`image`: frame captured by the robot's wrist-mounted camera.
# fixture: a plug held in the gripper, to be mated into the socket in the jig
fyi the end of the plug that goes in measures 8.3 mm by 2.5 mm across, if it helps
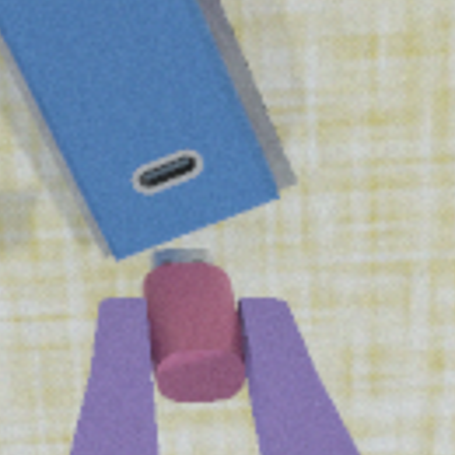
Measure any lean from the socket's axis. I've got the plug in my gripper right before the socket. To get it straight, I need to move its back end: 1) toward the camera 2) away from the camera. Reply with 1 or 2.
1
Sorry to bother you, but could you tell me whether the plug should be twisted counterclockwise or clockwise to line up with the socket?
Counterclockwise
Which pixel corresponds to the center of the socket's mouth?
(167, 171)
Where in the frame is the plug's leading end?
(180, 255)
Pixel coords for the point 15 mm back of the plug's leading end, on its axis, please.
(192, 327)
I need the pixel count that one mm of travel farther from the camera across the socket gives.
6.2
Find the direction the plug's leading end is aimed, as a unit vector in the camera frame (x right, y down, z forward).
[-0.03, -0.52, 0.86]
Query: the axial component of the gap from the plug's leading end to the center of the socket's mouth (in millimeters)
23.4
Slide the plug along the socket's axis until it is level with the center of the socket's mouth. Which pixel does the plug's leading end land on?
(167, 171)
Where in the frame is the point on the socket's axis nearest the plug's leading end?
(179, 255)
